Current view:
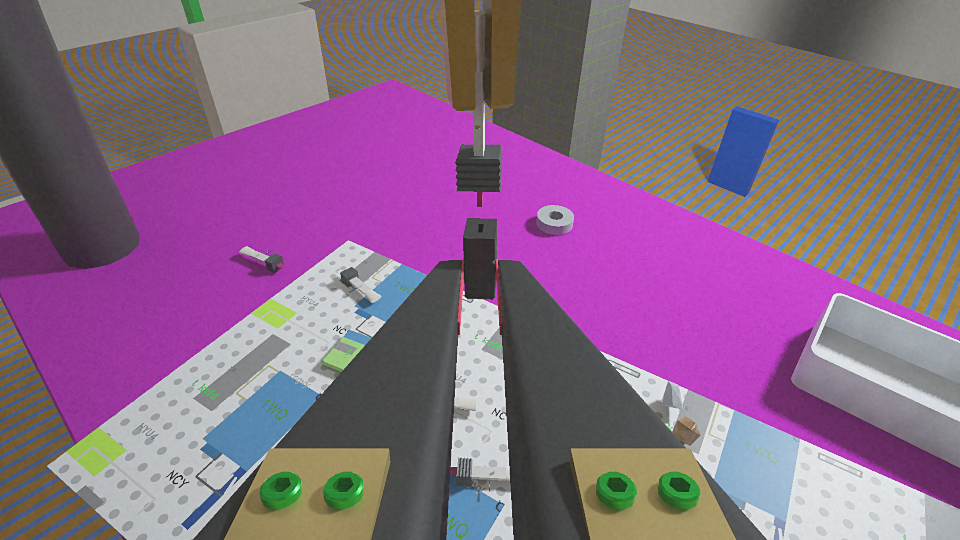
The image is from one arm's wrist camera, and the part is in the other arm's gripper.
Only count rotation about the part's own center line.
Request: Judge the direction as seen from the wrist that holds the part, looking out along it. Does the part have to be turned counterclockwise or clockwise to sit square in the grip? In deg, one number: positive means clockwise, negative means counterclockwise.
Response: -15
